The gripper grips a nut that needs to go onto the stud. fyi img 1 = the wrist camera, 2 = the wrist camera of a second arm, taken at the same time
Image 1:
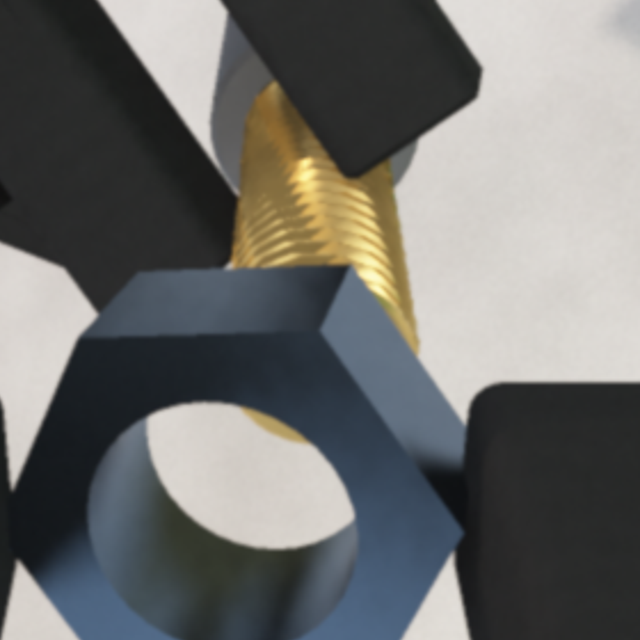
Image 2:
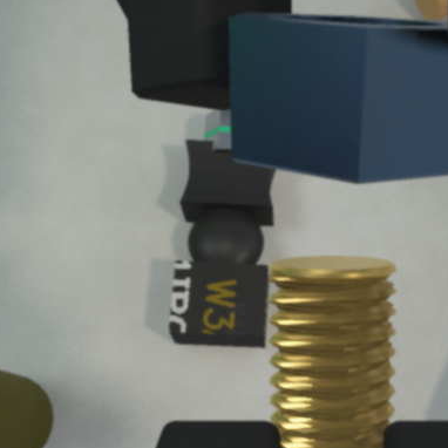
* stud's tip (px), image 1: (320, 367)
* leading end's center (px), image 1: (263, 440)
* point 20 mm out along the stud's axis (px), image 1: (326, 588)
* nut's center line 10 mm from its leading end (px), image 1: (220, 529)
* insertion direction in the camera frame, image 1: [0.04, -0.44, 0.90]
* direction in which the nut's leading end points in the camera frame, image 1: [0.22, -0.29, 0.93]
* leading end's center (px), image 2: (354, 153)
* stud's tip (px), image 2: (332, 262)
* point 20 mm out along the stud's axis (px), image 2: (332, 25)
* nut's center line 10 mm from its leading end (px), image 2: (361, 23)
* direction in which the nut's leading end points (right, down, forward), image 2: [-0.05, 0.89, 0.44]
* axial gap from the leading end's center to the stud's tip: 9.5 mm
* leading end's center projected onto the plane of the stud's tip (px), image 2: (353, 265)
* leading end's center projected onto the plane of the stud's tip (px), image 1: (267, 349)
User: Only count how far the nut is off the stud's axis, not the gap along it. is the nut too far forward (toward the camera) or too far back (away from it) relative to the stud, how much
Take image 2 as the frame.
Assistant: too far forward, 2.8 mm
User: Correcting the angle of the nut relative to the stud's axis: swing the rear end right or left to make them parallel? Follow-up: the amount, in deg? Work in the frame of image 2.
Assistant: 3° left
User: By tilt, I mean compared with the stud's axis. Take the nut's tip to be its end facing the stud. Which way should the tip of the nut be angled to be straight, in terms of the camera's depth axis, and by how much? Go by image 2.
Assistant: Toward the camera, 13°
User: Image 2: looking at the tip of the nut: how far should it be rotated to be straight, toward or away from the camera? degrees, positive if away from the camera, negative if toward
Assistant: -13°
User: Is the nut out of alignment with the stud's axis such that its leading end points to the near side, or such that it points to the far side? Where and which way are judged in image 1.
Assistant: far side
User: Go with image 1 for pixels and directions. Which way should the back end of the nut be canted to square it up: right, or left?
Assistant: It should be canted right.
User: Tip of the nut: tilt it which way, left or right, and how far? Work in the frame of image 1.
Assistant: 10° to the left
